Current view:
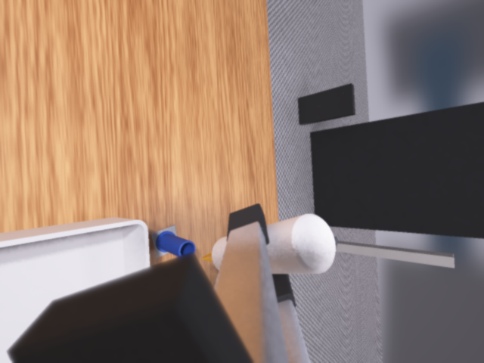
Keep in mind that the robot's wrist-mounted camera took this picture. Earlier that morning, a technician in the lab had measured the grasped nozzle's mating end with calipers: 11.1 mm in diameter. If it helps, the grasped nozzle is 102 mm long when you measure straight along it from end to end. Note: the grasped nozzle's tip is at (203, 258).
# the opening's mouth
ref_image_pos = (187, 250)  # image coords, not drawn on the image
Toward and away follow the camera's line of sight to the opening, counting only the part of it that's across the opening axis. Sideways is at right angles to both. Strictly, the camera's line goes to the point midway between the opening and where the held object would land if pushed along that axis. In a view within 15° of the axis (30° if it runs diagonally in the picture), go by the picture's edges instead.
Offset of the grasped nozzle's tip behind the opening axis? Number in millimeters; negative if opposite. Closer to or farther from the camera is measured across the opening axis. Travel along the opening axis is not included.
-3
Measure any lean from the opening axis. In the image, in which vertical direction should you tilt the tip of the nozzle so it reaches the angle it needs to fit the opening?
Up
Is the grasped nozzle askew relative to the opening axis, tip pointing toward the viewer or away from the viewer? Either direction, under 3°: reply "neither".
Away
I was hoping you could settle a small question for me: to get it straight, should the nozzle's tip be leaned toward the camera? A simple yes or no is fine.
Yes
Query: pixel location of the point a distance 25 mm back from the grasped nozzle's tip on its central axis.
(219, 255)
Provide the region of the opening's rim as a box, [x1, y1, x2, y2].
[180, 242, 194, 258]
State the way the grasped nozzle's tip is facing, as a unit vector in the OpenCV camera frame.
[-0.49, 0.31, 0.81]
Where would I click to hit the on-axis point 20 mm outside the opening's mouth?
(201, 256)
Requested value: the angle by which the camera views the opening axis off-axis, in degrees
32
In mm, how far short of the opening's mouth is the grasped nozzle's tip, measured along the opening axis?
27 mm
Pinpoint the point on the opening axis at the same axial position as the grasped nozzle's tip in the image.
(207, 258)
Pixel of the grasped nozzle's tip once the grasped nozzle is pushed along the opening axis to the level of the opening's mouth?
(184, 249)
